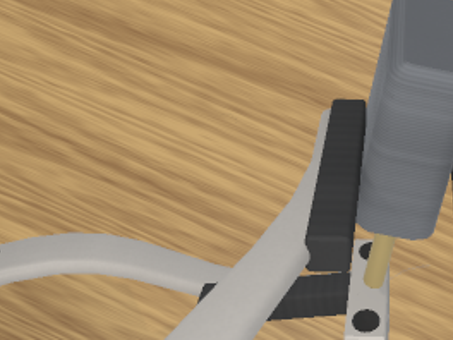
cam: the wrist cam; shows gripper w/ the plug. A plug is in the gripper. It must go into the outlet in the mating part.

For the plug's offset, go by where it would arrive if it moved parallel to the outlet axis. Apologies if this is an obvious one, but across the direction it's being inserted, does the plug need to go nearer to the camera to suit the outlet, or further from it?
nearer
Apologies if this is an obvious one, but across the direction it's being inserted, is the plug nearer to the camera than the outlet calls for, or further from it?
further
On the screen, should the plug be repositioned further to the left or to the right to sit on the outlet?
It should be repositioned further to the left.
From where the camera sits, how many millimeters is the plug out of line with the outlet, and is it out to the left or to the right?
1 mm, to the right
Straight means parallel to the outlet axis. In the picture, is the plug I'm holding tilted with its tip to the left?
Yes
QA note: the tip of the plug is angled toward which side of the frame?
Left
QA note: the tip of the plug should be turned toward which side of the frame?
Right
